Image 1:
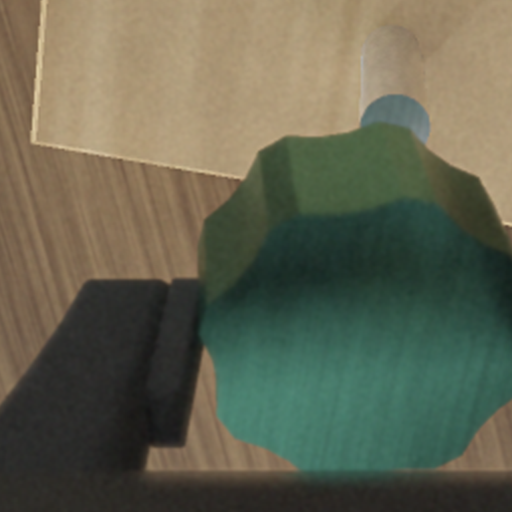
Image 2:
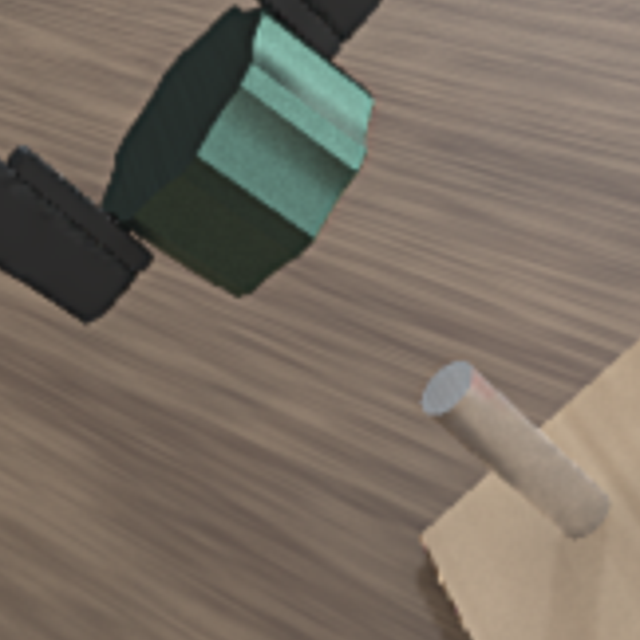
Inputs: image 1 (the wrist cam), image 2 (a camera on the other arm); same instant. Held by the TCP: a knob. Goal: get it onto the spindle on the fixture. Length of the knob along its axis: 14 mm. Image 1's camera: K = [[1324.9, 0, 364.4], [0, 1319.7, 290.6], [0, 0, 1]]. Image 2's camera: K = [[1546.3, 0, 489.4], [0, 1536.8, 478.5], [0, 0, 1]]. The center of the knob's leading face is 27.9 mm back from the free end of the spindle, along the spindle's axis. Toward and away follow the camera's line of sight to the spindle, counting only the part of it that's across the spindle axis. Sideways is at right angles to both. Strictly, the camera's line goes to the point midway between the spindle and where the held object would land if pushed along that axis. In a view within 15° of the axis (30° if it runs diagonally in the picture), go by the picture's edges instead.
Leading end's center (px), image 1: (350, 260)
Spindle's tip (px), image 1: (395, 127)
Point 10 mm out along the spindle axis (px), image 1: (396, 162)
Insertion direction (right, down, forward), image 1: [0.00, -0.44, 0.90]
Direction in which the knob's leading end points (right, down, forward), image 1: [-0.12, -0.50, 0.86]
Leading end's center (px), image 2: (292, 192)
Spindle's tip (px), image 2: (447, 387)
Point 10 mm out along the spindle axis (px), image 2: (388, 334)
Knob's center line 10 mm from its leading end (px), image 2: (211, 133)
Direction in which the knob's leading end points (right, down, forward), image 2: [0.71, 0.46, 0.53]
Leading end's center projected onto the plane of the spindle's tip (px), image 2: (464, 354)
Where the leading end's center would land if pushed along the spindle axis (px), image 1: (354, 145)
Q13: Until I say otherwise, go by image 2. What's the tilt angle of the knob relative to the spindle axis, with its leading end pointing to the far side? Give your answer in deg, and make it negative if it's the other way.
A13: -3.8
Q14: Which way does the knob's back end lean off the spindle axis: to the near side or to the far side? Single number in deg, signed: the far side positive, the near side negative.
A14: 3.8
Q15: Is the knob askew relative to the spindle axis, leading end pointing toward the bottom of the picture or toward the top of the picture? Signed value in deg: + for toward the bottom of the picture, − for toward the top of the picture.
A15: -7.3
